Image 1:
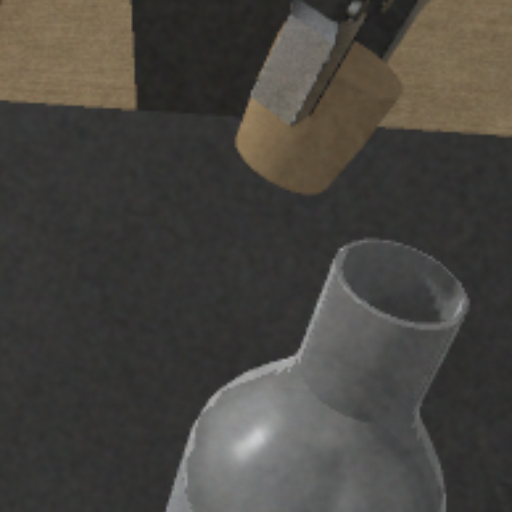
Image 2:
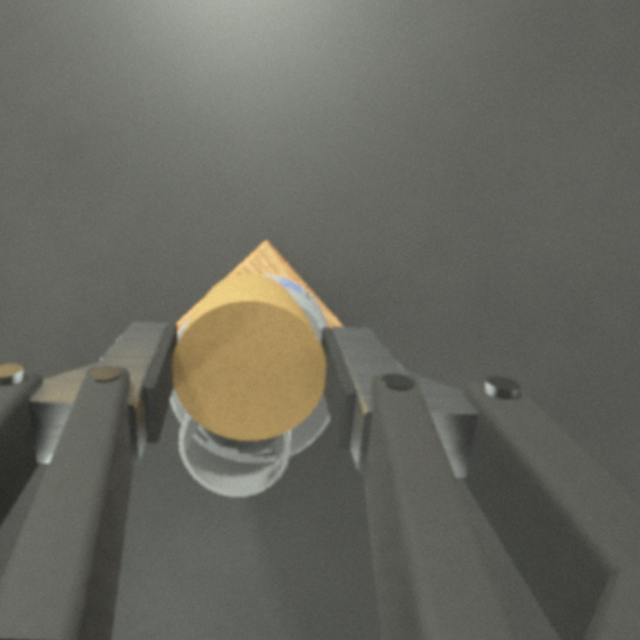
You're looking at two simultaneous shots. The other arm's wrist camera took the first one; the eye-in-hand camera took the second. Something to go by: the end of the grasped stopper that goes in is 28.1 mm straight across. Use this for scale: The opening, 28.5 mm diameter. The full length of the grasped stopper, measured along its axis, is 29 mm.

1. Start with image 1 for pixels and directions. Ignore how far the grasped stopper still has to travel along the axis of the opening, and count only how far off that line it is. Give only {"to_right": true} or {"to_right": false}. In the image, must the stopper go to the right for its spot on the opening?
{"to_right": true}
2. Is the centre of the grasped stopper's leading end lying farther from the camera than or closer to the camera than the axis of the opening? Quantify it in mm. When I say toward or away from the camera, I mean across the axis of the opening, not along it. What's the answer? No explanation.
12.9 mm farther
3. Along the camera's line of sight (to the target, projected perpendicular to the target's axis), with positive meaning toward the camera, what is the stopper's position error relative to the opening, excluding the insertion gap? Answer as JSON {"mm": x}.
{"mm": -12.9}
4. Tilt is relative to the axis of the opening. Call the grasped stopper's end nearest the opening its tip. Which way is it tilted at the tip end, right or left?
left
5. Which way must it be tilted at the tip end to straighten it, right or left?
right
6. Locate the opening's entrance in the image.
(401, 280)
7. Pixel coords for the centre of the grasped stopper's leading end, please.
(282, 160)
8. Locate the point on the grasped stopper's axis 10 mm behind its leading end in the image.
(302, 126)
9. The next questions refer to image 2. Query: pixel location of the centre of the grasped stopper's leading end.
(248, 321)
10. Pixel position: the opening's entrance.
(233, 445)
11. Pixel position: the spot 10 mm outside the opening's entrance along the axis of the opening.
(229, 460)
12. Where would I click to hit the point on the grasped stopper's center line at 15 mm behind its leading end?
(248, 346)
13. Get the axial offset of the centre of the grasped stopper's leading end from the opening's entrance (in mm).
11.3
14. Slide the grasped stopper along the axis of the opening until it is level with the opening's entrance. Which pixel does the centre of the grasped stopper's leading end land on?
(252, 314)
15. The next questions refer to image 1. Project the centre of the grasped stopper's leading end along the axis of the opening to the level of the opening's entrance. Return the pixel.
(270, 199)
